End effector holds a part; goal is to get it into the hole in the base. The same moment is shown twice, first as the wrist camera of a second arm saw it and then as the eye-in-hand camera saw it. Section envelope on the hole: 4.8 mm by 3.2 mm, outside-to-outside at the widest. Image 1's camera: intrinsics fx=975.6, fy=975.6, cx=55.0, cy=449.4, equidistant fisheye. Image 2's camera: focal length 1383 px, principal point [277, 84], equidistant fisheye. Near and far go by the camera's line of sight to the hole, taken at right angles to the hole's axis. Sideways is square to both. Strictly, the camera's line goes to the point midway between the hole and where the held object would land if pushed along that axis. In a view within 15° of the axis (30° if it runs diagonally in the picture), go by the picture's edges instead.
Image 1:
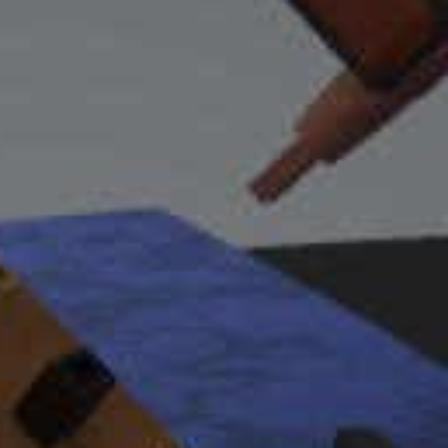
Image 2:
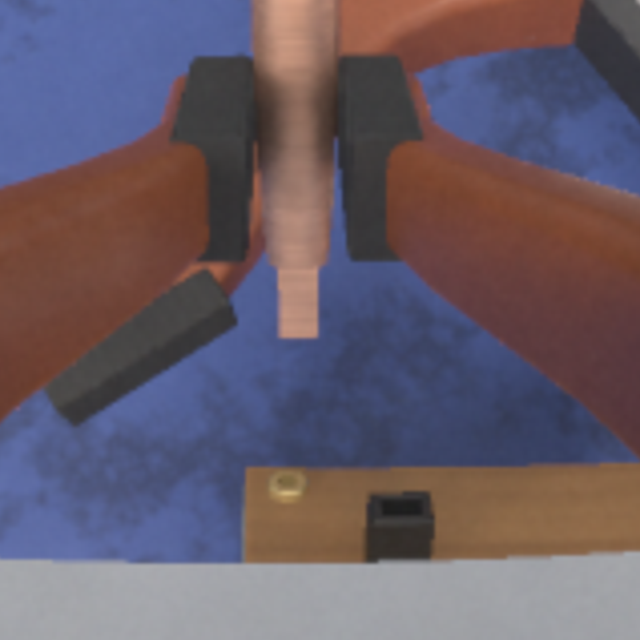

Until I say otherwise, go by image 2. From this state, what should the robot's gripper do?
Swing the part's rear end 3° right and 7° closer to the camera, pivoting on its tip. Move the part 13 mm right and 1 mm farther from the camera. Then push it straight in.
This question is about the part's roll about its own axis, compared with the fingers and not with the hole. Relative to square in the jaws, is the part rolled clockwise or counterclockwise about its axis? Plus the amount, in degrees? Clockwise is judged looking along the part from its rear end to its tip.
Hard to tell from this view: somewhere between 20° clockwise and 8° counterclockwise. I'd look again from closer, or from another side.
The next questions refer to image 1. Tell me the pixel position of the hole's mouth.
[86, 369]
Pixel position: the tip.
[260, 195]
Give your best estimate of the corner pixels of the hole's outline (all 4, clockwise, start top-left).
[65, 365], [87, 354], [106, 373], [84, 385]
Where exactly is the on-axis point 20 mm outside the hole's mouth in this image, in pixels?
[183, 243]
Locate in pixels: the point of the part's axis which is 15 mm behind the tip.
[353, 107]
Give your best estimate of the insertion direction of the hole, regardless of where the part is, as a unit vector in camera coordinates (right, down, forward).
[-0.49, 0.61, 0.62]
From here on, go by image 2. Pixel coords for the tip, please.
[298, 332]
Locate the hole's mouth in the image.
[401, 505]
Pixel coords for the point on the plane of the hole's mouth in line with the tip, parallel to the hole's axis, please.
[290, 505]
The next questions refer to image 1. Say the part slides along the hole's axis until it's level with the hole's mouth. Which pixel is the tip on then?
[142, 341]
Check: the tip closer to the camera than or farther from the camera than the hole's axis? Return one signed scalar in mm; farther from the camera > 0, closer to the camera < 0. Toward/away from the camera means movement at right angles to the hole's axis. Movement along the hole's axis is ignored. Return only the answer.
13
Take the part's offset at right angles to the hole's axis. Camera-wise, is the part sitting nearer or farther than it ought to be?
farther
